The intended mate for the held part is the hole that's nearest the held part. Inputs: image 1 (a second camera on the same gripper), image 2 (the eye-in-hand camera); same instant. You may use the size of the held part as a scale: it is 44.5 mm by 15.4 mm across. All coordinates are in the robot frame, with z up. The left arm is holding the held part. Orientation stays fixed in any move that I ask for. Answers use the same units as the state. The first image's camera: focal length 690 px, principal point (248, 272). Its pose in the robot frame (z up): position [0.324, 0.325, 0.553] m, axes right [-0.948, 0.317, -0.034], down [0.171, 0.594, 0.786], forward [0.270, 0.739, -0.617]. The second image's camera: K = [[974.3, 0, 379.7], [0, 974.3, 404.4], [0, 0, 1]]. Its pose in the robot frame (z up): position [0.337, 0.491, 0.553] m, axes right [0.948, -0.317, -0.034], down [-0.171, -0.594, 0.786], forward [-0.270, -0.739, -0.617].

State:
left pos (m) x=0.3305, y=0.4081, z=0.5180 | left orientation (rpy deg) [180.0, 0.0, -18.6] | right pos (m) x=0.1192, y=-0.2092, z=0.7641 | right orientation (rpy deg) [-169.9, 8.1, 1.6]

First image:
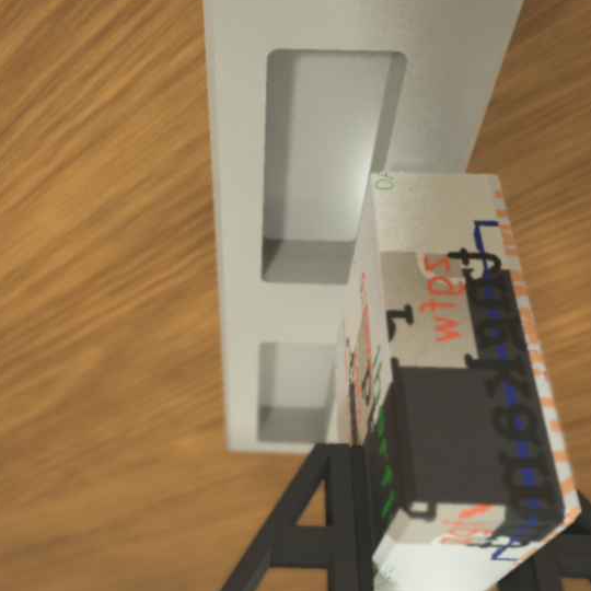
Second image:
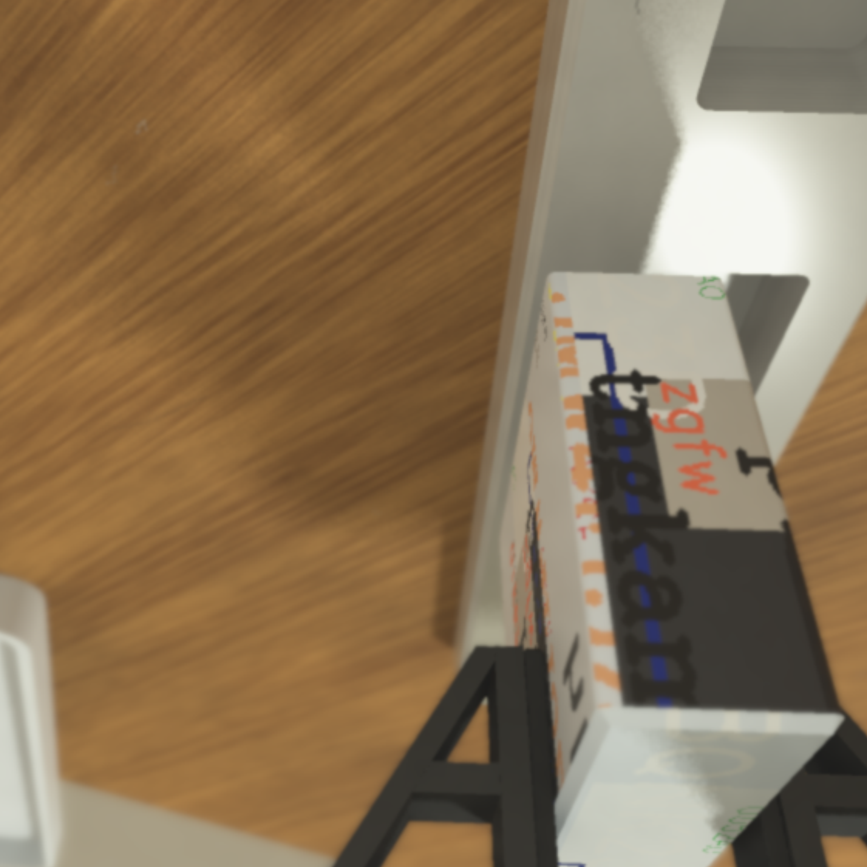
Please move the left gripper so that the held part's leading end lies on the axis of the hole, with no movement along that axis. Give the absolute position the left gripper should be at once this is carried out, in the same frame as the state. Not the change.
x=0.3392, y=0.3959, z=0.5180
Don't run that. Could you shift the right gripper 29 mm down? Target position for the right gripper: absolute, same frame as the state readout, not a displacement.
x=0.1192, y=-0.2092, z=0.7351
